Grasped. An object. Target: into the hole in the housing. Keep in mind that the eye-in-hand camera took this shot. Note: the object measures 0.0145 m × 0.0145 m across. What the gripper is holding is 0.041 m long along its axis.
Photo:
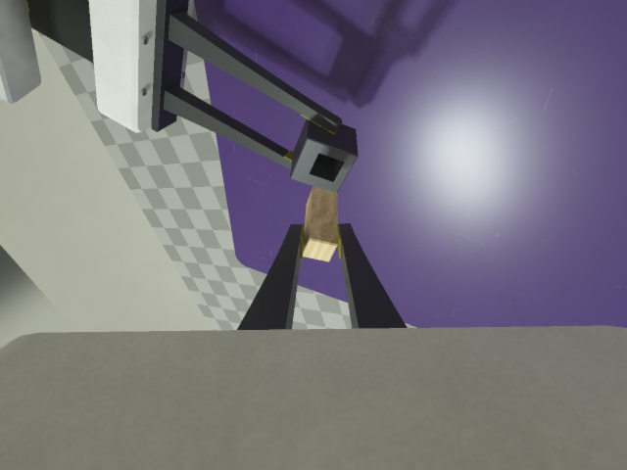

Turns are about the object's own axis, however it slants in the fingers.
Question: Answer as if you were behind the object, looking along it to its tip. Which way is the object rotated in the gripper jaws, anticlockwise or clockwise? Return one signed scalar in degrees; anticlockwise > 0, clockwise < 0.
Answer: -17
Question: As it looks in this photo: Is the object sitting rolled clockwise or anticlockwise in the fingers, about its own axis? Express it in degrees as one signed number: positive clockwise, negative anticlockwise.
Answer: 17
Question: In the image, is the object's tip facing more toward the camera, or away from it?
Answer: Away
